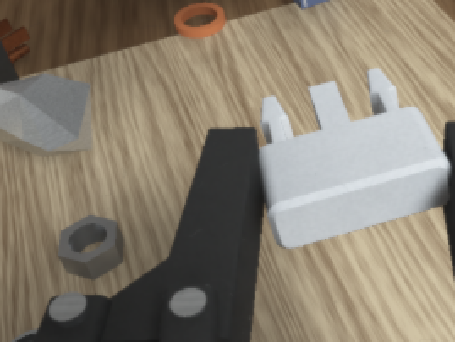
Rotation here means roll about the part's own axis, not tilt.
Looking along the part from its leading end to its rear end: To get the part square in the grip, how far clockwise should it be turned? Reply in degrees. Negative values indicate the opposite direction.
-9
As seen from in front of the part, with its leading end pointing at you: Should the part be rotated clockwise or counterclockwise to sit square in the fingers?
counterclockwise
